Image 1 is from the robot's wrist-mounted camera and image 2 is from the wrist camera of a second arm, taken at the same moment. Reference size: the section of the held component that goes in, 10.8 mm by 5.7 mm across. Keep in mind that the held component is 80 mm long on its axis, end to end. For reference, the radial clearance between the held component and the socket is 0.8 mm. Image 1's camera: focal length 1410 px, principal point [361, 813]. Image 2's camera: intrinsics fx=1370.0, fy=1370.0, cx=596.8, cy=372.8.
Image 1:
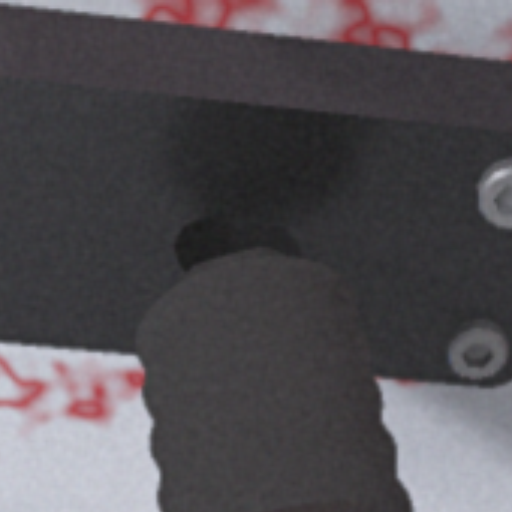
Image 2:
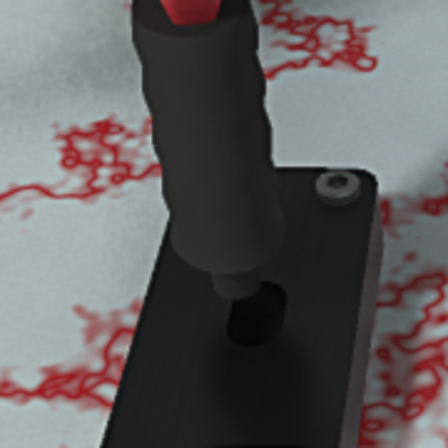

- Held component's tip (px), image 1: [235, 279]
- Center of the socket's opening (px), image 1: [238, 254]
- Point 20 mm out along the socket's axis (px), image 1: [227, 391]
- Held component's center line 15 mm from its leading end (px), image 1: [258, 385]
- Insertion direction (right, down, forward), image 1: [0.00, -0.83, 0.55]
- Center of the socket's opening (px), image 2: [257, 313]
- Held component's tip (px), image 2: [236, 277]
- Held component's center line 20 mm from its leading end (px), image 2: [212, 137]
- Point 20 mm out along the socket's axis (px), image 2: [233, 196]
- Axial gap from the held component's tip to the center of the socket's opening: 6.4 mm
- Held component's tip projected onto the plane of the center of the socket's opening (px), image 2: [243, 313]
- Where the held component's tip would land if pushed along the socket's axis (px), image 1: [239, 237]
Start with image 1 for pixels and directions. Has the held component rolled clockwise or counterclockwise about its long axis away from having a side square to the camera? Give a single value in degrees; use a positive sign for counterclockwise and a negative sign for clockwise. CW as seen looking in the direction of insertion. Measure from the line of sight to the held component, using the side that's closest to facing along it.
4
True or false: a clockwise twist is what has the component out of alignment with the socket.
False
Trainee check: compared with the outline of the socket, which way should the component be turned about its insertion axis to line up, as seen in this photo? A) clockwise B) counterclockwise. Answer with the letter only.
A
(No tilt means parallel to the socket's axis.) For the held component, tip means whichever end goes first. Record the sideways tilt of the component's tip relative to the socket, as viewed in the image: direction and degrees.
Left, 10°
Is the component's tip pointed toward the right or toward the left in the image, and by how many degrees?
Toward the left, 10°
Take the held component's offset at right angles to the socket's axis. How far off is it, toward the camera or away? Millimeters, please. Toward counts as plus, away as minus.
+1.8 mm
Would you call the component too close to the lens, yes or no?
Yes
